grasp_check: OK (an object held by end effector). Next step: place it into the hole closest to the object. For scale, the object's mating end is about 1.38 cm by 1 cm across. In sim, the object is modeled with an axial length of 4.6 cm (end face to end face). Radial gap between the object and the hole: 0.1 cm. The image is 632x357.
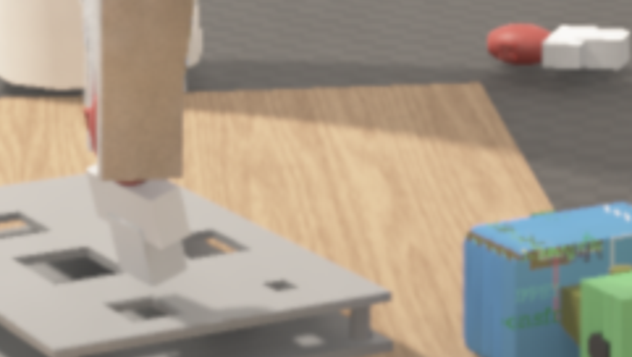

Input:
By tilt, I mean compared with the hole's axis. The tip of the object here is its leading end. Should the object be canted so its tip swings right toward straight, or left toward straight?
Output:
Left

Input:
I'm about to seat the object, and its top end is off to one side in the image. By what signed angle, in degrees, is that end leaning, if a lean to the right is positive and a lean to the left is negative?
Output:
-10°

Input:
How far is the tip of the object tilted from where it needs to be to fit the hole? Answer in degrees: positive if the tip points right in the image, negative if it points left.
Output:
+10°

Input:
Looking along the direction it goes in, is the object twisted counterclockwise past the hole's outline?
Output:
Yes.

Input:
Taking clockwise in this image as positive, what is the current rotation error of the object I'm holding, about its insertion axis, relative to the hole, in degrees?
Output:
-8°

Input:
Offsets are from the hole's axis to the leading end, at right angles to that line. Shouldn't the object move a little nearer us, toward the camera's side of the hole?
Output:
Yes

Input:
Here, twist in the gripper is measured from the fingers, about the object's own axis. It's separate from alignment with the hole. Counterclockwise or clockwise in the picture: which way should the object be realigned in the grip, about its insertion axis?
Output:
clockwise

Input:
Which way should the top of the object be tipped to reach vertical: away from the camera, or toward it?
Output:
away

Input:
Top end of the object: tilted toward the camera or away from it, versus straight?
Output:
Toward

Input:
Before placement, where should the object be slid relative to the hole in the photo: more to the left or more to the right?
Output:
It should be slid more to the left.
